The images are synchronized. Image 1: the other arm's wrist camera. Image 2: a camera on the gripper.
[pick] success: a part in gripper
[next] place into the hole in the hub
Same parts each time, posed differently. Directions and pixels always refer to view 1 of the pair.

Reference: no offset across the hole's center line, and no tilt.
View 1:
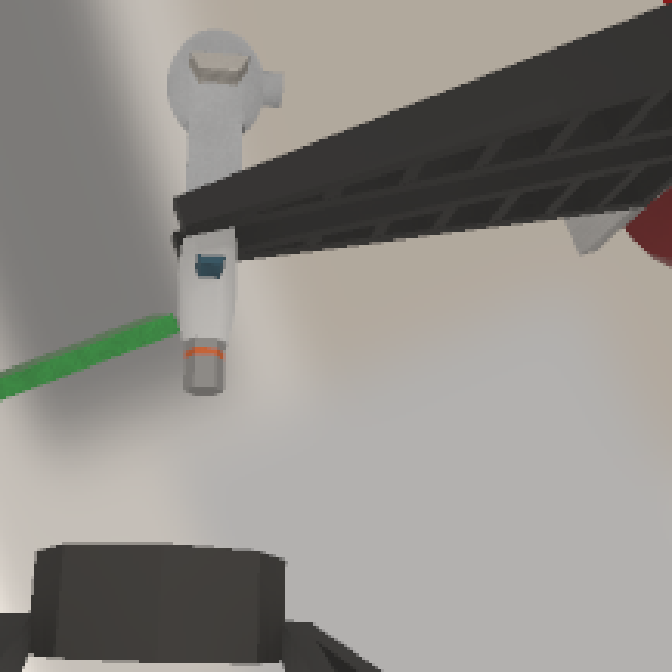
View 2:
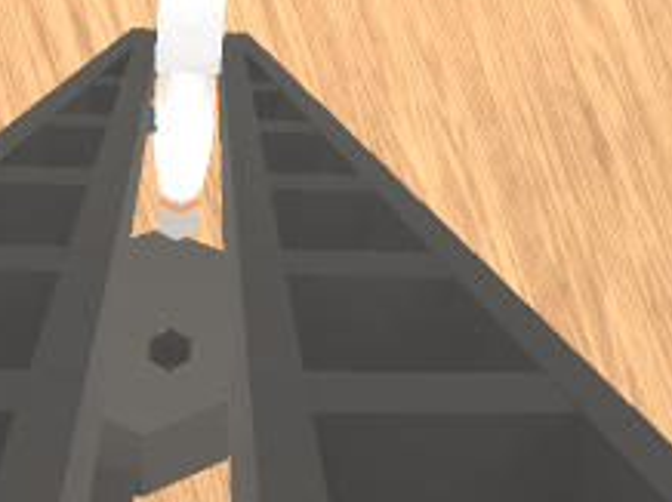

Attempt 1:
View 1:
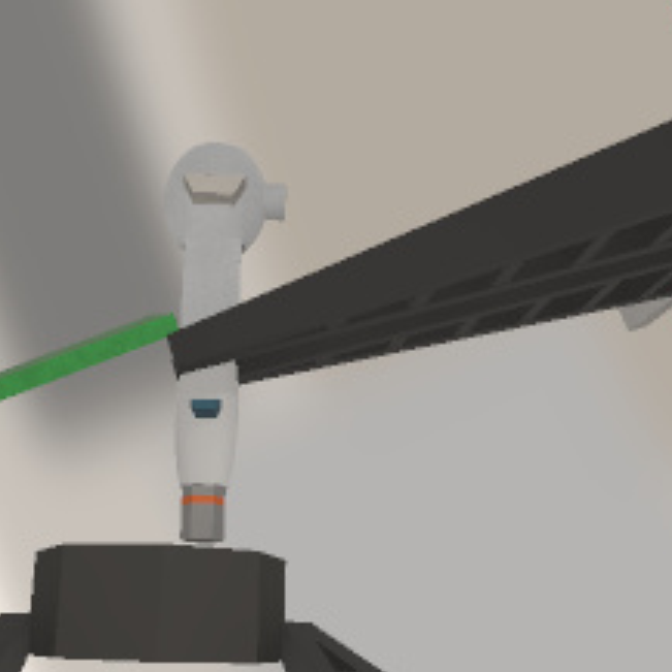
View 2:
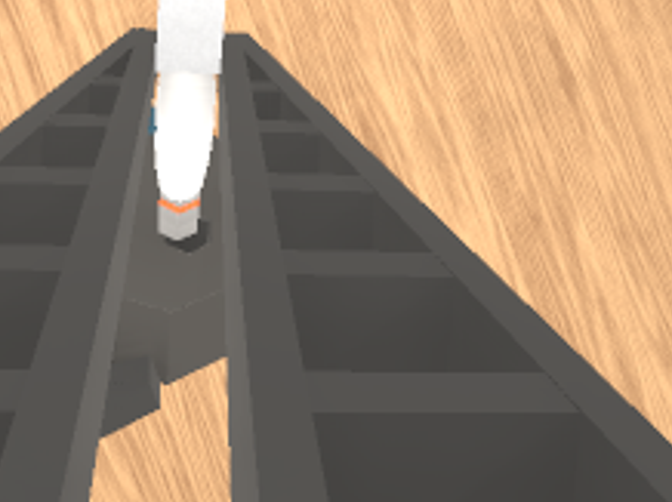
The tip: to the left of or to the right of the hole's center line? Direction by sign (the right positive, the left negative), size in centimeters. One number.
0.08
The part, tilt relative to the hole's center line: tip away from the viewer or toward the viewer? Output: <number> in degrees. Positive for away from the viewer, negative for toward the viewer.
0
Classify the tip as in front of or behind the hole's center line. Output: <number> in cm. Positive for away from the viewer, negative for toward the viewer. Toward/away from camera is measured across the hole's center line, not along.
-0.18
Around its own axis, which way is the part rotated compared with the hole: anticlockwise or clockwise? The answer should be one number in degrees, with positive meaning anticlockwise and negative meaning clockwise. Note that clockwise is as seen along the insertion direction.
-5
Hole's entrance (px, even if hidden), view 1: (196, 558)
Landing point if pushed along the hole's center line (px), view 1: (201, 557)
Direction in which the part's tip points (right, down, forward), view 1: [-0.03, 0.96, -0.28]
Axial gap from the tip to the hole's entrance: 0.27 cm
